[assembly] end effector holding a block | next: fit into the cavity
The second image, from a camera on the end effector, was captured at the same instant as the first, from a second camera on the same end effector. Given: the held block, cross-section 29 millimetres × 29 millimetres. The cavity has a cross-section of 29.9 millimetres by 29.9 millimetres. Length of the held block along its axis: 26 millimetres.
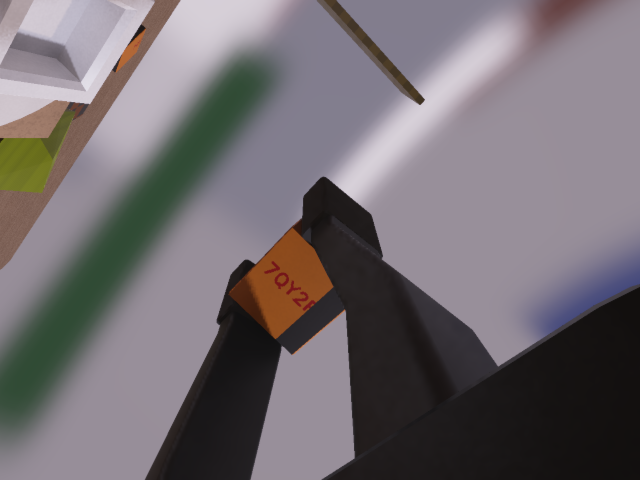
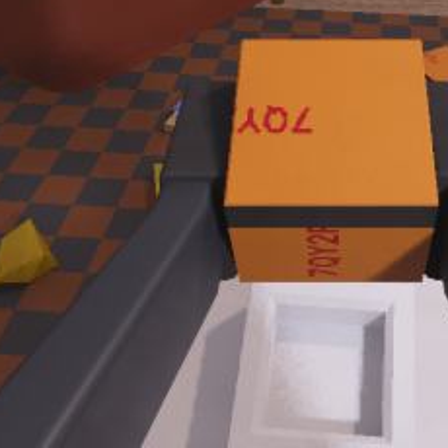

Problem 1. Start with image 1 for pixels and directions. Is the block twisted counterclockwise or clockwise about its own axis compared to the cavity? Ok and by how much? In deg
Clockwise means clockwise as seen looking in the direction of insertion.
Counterclockwise, 4°
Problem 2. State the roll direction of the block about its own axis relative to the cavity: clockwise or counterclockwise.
Counterclockwise
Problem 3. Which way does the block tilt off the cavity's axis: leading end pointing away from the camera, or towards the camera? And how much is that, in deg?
0°
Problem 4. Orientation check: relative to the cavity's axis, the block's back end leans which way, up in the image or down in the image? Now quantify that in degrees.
0°
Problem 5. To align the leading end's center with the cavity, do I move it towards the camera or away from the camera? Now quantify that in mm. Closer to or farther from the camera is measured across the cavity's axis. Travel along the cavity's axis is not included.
Away, 0.2 mm
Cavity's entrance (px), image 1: [72, 40]
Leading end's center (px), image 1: [275, 245]
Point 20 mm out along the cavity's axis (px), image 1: [121, 88]
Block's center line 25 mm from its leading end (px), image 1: [333, 301]
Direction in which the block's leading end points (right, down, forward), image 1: [-0.71, -0.70, -0.04]
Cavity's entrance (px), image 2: [326, 364]
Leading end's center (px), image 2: [331, 200]
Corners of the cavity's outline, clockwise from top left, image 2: [275, 300], [386, 308], [383, 435], [260, 424]
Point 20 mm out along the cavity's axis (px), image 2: [326, 335]
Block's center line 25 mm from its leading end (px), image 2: [331, 117]
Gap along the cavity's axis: 86.6 mm
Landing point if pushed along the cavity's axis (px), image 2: [331, 367]
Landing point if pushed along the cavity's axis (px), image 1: [68, 43]
